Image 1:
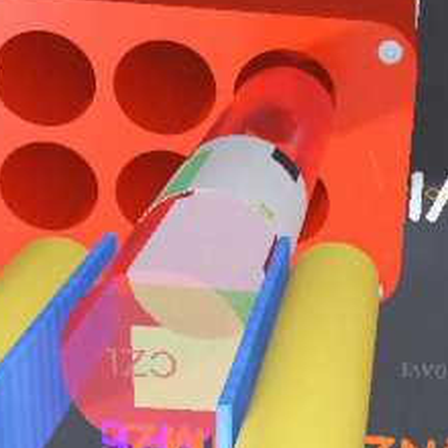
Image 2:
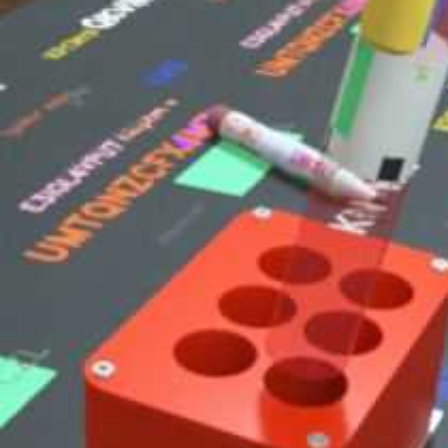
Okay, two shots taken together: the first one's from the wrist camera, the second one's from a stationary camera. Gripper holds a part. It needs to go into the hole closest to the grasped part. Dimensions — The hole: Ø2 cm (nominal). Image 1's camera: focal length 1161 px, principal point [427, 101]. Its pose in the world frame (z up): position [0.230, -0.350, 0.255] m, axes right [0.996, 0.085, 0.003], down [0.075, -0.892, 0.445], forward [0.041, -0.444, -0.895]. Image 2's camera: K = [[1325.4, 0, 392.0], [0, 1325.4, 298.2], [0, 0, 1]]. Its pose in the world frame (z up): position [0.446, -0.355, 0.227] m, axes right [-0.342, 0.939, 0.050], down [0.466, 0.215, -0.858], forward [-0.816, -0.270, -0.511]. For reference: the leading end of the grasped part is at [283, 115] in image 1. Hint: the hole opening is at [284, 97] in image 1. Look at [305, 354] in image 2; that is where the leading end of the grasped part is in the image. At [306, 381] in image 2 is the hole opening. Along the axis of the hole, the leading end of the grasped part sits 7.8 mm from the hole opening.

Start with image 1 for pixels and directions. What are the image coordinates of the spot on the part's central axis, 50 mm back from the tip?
[243, 193]
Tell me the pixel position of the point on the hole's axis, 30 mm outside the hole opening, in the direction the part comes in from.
[266, 162]
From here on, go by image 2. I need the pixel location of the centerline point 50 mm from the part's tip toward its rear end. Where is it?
[364, 169]
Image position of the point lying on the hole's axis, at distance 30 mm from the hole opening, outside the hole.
[317, 271]
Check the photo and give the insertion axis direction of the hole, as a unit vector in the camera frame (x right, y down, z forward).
[-0.12, 0.84, 0.53]
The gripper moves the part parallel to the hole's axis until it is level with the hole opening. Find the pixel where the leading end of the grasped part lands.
[302, 382]
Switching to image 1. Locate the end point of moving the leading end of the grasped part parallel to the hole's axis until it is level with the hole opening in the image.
[288, 99]
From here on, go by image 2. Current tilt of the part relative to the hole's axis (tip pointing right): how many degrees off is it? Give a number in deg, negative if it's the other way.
-9
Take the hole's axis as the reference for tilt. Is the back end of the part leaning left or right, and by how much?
Right, 9°
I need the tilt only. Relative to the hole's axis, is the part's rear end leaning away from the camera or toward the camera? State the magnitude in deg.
toward, 2°
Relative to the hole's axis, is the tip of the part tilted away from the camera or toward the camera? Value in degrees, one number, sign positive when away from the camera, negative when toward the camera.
+2
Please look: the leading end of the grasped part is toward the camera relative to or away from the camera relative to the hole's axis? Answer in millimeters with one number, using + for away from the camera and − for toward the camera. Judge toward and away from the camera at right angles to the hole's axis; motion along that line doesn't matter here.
0
